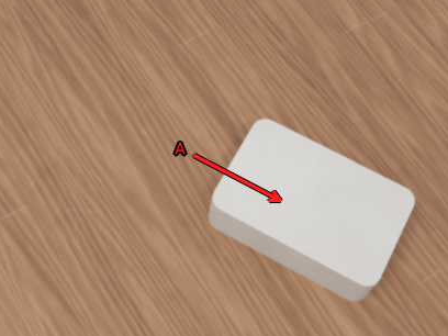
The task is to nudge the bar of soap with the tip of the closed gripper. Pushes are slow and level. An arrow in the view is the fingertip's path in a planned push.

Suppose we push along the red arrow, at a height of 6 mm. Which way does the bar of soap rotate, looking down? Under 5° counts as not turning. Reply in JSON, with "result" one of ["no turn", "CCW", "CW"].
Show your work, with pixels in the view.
The push goes from (194, 155) to (279, 200).
In the view, it goes mostly right.
The center of mass is at (308, 208). Projected to the push's height, it's at (306, 213).
The push's line passes through the center of mass.
Pushing right, through the center of mass, slides it with almost no turn.
Answer: {"result": "no turn"}
